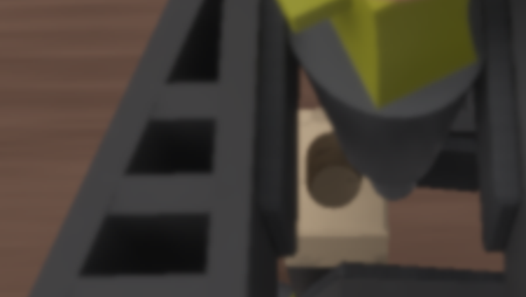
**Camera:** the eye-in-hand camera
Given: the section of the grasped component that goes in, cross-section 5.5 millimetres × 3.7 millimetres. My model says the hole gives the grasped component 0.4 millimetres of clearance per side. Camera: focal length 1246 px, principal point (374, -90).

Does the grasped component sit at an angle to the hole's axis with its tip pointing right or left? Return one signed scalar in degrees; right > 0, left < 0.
1
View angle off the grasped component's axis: 17°
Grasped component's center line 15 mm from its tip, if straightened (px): (390, 99)
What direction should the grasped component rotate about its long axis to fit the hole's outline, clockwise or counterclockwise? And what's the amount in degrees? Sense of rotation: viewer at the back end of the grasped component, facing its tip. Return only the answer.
26° clockwise
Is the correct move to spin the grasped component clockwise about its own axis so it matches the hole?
Yes
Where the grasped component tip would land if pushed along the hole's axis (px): (388, 169)
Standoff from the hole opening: 0.0004 m
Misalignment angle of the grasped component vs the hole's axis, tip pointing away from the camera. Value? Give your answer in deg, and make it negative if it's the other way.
1
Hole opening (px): (333, 169)
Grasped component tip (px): (388, 168)
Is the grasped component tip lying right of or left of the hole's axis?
Right
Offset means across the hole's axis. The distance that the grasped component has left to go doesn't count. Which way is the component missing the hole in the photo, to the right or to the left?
It's missing it to the right.
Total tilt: 1°
